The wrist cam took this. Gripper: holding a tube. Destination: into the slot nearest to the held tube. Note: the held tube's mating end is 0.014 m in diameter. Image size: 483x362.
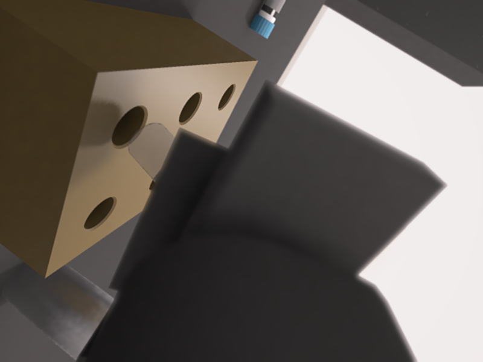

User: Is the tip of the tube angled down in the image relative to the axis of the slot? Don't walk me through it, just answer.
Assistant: no

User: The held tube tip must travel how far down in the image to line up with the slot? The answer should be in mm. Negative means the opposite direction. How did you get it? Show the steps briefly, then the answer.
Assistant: Tip at (145, 138), slot at (130, 127)
Gap along the axis ≈ 6.2 mm
Pushed straight in, it lands at (130, 127)
Its miss has a component of 0.1 px up in the image
Scale that way ≈ 3.1 px/mm
Offset = 0.1 / 3.1 = 0.0 mm
Answer: 0.0

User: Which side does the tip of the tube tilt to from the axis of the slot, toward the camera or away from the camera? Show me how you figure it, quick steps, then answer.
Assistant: Tip at (145, 138)
10 mm back along its center line: (165, 159)
If it were straight, that would be at (170, 155)
The difference has a component of 1.3 px toward the camera
At about 1.06 px/mm, that's 1.3 / 1.06 = 1.2 mm
Its back end leans asin(1.2 / 10) = 7° that way, so its tip points away from the camera
Answer: away

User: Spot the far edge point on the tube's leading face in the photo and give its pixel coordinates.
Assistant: (153, 144)

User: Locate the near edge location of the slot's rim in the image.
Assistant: (120, 120)

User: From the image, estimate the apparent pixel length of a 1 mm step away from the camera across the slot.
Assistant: 1.5

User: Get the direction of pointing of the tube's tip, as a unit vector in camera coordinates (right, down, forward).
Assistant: [-0.68, -0.69, 0.24]
